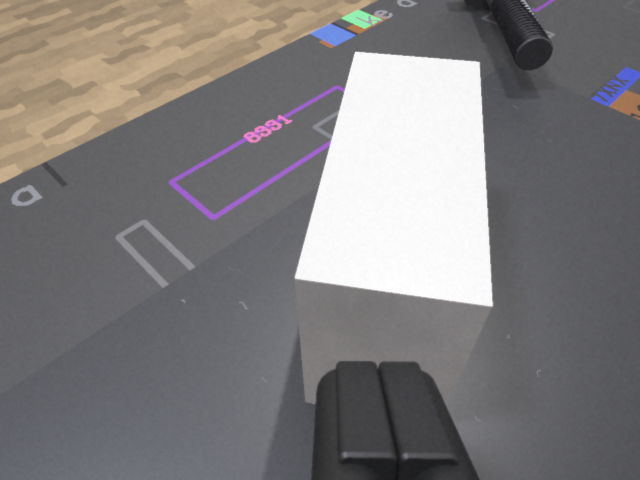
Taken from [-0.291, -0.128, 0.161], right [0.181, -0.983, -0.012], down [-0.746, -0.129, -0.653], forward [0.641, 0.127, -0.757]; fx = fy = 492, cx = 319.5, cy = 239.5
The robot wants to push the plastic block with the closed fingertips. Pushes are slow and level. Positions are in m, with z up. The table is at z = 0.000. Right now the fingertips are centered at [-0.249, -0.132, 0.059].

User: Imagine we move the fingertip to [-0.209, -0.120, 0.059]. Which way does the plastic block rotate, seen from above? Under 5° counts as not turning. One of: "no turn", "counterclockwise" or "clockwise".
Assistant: clockwise
